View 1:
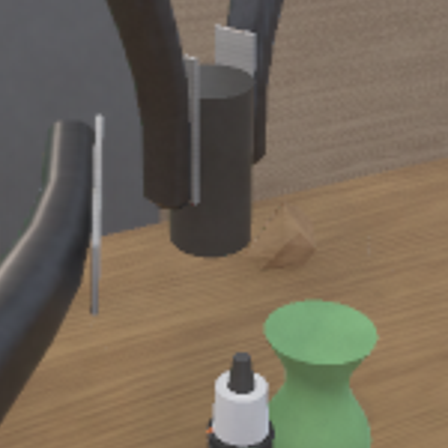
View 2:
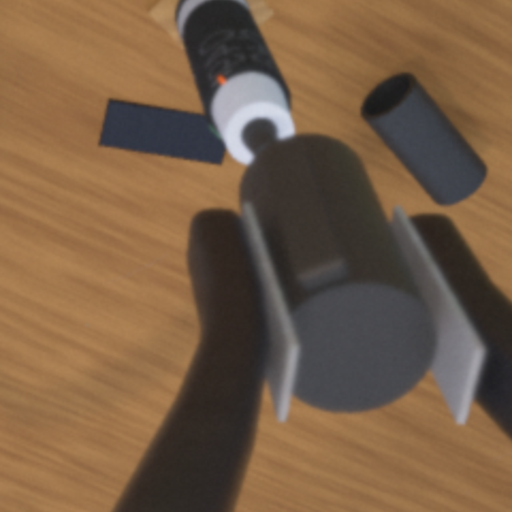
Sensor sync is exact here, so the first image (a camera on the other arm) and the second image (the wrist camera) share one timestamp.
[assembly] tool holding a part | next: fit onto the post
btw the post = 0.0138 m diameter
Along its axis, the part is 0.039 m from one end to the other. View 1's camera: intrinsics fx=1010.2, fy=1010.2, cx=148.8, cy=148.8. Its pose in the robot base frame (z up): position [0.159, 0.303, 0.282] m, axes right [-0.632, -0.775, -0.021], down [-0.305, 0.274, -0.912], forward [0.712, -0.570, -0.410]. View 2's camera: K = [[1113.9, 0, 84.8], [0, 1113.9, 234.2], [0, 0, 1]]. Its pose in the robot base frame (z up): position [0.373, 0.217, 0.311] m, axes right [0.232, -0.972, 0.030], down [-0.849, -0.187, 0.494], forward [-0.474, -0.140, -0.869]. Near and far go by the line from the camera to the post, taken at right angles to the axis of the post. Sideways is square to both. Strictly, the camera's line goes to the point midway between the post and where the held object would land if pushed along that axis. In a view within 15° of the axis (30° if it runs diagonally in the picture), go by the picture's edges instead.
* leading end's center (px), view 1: (210, 236)
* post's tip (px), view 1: (242, 356)
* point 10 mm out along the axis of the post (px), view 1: (242, 321)
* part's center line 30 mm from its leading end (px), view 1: (210, 118)
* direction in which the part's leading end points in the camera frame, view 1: [0.03, 0.89, 0.45]
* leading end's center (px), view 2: (302, 190)
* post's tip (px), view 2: (267, 154)
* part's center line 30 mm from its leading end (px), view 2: (340, 307)
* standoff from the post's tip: 30.3 mm
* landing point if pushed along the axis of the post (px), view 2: (267, 108)
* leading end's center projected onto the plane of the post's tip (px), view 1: (209, 345)
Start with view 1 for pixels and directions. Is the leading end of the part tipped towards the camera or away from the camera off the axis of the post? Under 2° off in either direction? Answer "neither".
away
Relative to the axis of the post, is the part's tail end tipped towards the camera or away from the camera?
towards
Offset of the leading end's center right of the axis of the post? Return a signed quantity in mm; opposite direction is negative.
-7.7
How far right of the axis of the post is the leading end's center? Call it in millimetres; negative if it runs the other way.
-7.7
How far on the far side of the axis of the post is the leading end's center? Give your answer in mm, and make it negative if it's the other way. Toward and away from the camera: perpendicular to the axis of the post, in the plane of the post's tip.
4.1
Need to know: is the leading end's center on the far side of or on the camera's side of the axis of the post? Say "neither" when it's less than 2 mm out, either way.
far side
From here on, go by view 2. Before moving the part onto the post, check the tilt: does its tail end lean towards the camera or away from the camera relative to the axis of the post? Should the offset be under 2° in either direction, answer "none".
none
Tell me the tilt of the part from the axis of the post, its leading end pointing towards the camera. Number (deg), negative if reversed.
0
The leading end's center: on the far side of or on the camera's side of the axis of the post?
camera's side
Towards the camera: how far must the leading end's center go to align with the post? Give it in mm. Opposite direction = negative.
-8.2
